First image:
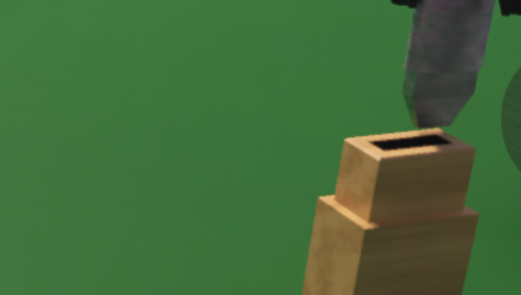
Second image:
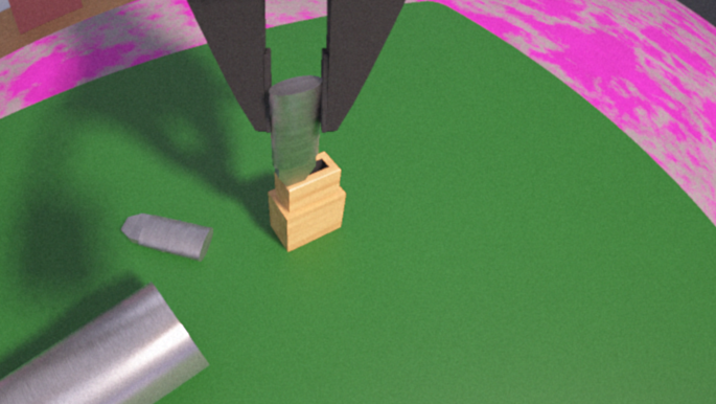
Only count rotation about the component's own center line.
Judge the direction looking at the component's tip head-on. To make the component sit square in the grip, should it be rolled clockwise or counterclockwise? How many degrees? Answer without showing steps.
counterclockwise, 26.9°
